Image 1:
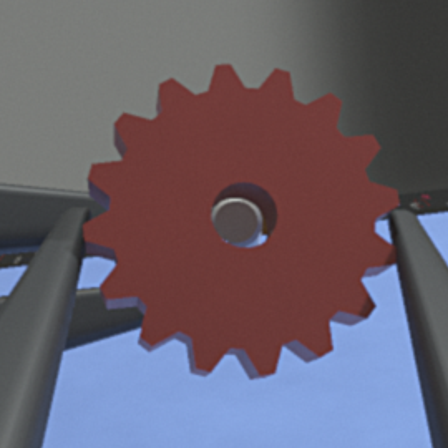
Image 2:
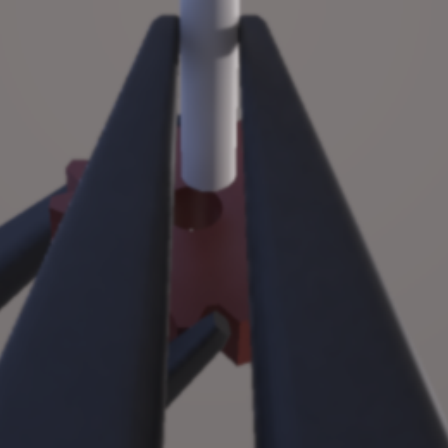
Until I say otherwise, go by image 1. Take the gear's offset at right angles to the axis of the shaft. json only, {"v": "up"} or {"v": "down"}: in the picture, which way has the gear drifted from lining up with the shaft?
{"v": "down"}

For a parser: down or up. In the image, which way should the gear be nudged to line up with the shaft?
up

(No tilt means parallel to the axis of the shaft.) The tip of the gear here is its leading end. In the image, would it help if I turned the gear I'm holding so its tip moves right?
Yes

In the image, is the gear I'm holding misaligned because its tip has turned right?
No

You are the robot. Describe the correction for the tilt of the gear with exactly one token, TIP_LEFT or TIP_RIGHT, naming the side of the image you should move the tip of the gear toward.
TIP_RIGHT
